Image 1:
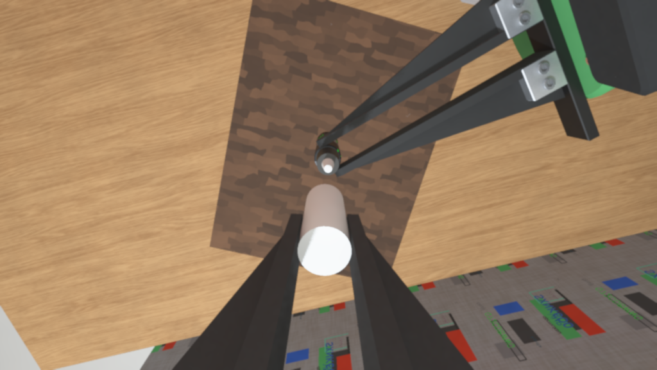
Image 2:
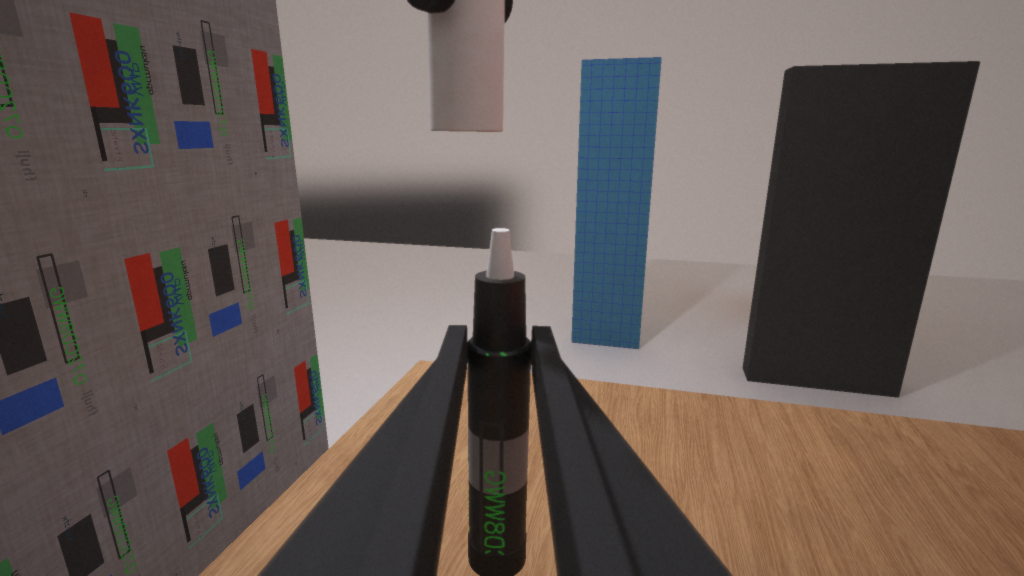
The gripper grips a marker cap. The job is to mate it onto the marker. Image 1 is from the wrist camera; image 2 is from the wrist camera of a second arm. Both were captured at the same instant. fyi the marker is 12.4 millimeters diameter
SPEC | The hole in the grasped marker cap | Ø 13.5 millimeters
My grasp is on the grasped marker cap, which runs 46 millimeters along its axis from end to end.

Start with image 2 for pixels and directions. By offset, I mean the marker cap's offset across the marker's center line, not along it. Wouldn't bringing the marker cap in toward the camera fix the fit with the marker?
Yes
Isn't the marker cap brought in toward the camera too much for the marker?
No
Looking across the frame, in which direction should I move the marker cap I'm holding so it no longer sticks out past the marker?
To the right.
